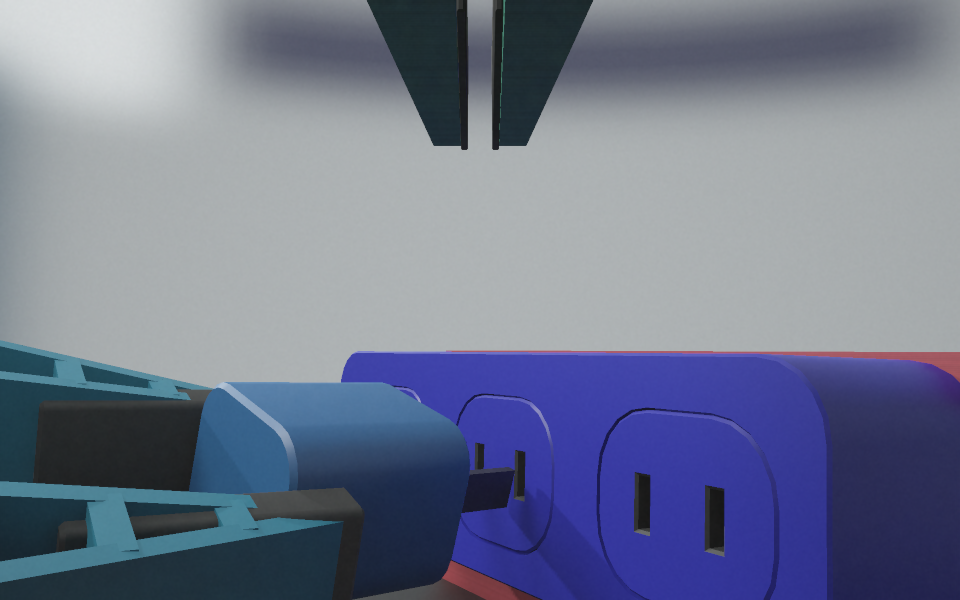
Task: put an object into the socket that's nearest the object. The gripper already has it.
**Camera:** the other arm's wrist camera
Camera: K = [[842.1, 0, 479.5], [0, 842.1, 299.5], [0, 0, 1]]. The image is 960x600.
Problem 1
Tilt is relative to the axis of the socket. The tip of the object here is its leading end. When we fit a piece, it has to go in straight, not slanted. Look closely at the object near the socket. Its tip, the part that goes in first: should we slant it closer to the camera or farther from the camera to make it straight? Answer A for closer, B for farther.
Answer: A
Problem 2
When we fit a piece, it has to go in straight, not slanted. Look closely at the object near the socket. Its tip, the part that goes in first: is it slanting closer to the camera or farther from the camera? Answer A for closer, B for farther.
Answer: B
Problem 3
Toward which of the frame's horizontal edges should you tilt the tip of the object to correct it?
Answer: Toward the bottom edge
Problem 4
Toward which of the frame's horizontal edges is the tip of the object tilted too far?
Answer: Toward the top edge
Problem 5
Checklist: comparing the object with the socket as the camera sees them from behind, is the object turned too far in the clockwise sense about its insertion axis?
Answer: Yes
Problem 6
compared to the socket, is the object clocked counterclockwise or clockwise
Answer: clockwise
